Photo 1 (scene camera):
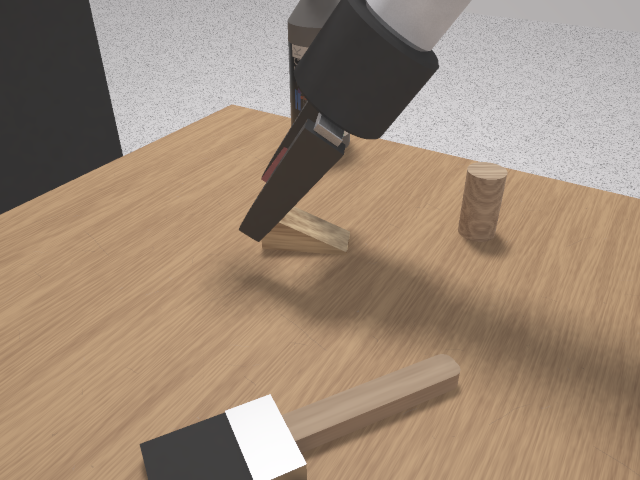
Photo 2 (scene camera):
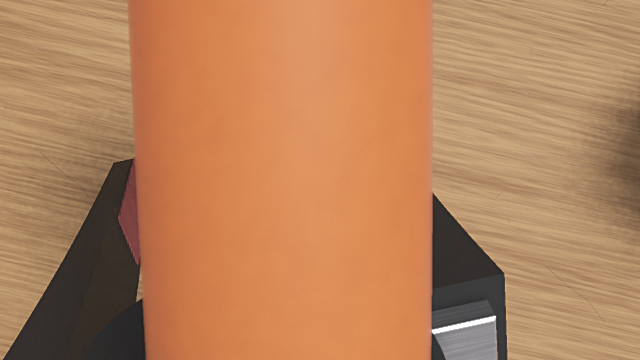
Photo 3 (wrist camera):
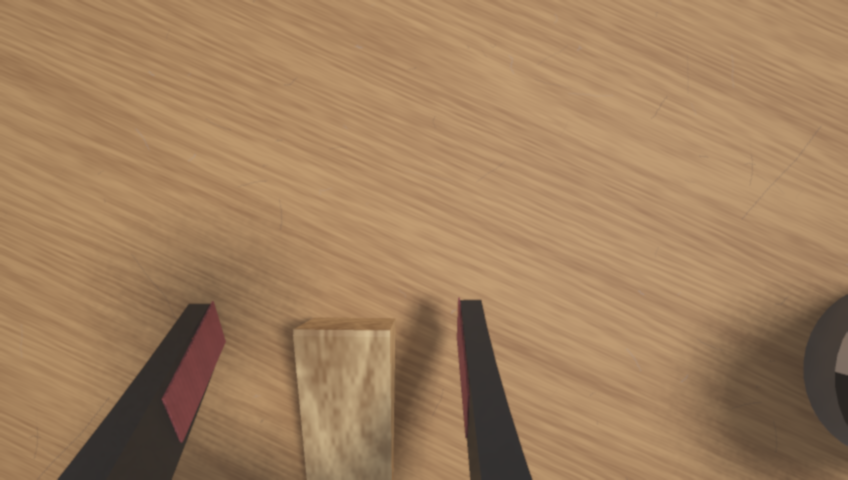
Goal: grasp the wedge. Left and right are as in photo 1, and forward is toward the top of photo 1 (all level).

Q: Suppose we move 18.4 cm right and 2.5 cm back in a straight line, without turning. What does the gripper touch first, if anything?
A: The cylinder
